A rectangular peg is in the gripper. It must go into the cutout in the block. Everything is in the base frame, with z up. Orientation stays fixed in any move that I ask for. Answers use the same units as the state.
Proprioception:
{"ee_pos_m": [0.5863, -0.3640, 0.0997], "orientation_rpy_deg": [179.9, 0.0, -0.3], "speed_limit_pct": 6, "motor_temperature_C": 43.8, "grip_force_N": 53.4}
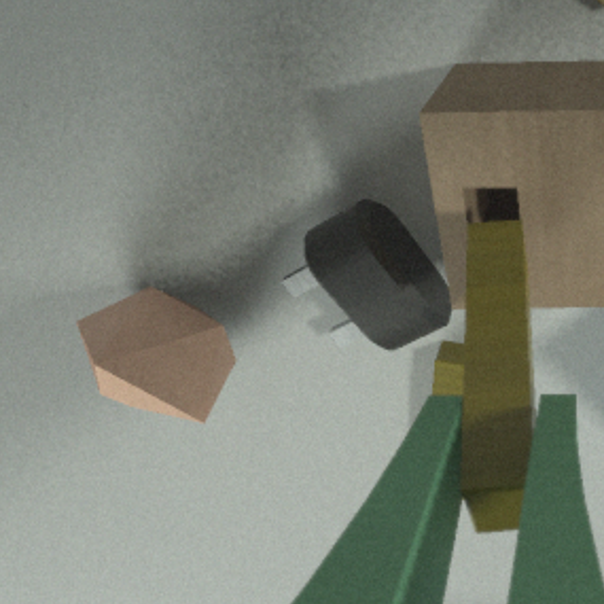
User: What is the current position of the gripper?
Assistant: [0.5863, -0.3640, 0.0997]
